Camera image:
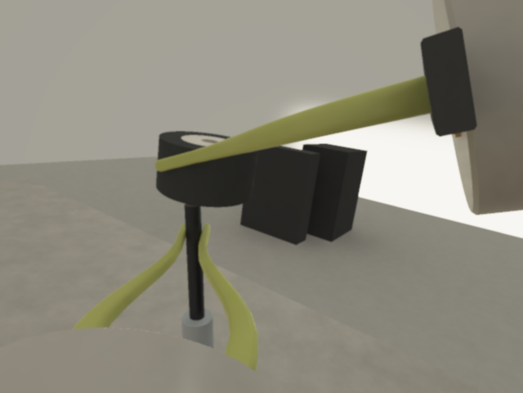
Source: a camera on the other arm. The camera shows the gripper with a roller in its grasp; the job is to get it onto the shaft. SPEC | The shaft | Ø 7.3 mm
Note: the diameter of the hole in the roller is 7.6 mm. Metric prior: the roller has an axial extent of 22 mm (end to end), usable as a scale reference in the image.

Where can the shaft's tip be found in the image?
(192, 204)
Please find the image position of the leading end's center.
(204, 190)
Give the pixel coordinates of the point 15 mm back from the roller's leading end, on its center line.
(208, 156)
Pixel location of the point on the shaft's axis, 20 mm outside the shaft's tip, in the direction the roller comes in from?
(190, 159)
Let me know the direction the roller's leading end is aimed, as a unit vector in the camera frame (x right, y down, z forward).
[-0.15, 0.94, 0.31]
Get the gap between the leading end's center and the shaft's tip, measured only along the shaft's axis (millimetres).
7 mm
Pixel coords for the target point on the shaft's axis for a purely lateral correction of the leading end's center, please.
(192, 189)
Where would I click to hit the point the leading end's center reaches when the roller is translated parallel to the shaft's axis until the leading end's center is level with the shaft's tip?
(205, 205)
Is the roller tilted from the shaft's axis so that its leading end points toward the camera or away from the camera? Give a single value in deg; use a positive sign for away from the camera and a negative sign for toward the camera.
+5
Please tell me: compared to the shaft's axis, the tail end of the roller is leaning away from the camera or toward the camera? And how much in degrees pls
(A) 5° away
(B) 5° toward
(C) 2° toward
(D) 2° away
B
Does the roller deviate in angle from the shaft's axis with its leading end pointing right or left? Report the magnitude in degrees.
left, 7°
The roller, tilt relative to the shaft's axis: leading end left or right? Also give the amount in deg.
left, 7°
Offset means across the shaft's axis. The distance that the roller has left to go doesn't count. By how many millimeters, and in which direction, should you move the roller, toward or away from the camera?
3 mm away from the camera
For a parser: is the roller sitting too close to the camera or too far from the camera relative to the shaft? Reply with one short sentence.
It is too close to the camera.
